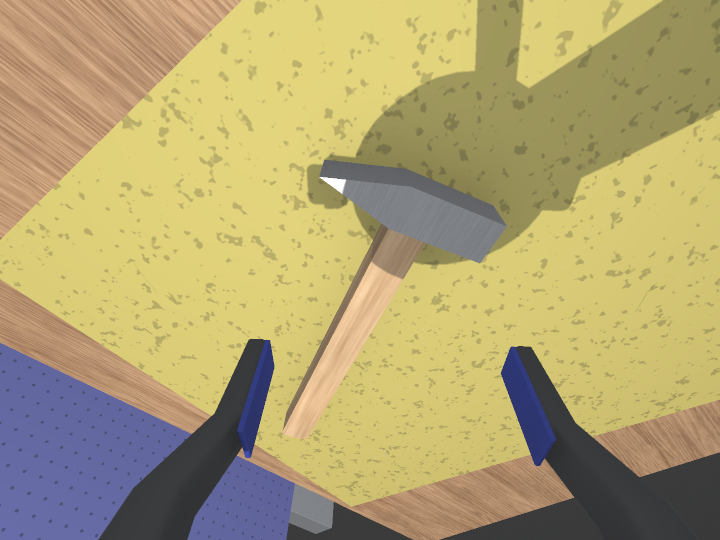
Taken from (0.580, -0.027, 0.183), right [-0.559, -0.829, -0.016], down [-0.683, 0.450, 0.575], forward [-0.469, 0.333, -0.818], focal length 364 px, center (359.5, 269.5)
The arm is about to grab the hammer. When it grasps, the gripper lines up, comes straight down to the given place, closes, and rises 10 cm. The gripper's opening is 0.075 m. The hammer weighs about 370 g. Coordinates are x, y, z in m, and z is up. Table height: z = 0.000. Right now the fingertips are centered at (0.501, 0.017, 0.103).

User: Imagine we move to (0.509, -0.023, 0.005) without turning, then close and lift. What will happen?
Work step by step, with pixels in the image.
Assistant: Open fingertips: (364, 161) and (515, 165)
Their height above the table: 0.005 m
Way in: a finger hits the hammer at (362, 187).
Answer: A finger hits the hammer on the way in.

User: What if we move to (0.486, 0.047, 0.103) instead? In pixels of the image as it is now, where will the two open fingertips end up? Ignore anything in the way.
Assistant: (241, 406) and (444, 412)

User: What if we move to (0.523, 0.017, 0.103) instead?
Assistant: (222, 310) and (477, 317)
